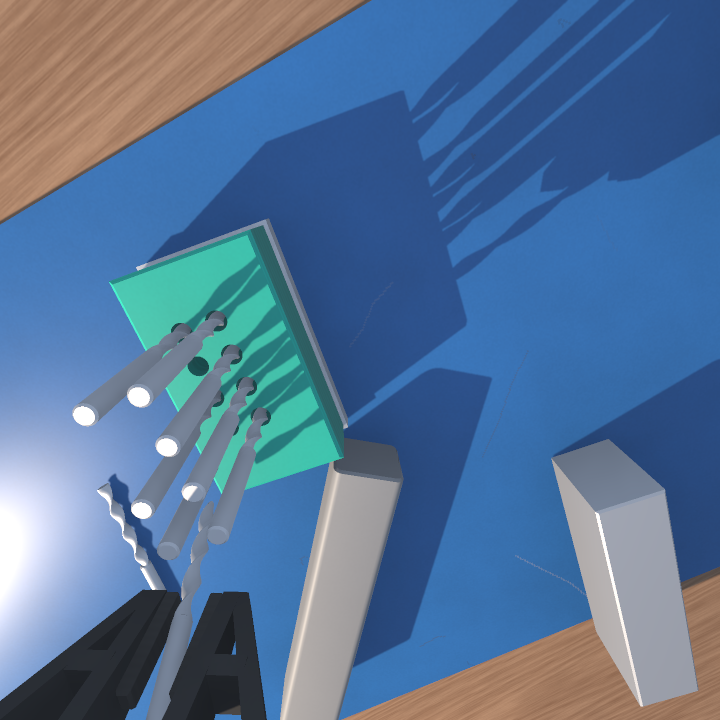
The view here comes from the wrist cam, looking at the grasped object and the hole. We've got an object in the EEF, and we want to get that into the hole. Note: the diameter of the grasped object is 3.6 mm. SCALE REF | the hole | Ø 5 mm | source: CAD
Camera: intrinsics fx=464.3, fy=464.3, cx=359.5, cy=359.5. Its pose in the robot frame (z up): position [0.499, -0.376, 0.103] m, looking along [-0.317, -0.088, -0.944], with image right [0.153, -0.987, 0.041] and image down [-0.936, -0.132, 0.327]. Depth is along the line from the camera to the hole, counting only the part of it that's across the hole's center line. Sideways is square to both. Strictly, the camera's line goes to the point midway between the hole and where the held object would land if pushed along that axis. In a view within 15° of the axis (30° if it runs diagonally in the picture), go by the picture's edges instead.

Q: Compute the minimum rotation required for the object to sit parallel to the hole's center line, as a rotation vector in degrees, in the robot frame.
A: [-6, 1, 0]
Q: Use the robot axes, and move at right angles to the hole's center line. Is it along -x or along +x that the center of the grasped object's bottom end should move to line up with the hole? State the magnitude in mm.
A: 33 mm +x
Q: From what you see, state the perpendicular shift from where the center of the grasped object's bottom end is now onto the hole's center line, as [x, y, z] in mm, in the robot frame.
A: [32.9, 6.4, 0.0]
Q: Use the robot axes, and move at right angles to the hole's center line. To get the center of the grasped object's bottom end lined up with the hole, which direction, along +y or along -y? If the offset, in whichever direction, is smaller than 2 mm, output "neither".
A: +y
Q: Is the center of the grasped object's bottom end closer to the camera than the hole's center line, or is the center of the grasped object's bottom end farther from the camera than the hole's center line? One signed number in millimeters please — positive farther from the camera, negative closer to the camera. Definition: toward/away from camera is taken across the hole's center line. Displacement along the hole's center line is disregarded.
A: 28
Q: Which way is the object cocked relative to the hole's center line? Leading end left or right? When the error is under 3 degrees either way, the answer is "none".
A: left
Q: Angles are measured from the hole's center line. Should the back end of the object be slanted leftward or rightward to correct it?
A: It should be slanted leftward.
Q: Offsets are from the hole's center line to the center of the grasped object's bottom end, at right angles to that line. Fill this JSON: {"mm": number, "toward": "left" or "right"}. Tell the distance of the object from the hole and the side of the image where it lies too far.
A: {"mm": 19, "toward": "right"}
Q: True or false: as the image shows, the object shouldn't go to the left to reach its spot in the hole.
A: False
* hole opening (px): (198, 366)
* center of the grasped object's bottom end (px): (210, 506)
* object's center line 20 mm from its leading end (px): (194, 571)
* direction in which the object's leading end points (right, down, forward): [-0.14, -0.36, 0.92]
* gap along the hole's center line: 8 mm
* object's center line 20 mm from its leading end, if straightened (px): (184, 569)
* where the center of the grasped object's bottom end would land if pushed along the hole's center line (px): (218, 488)
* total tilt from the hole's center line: 6 degrees
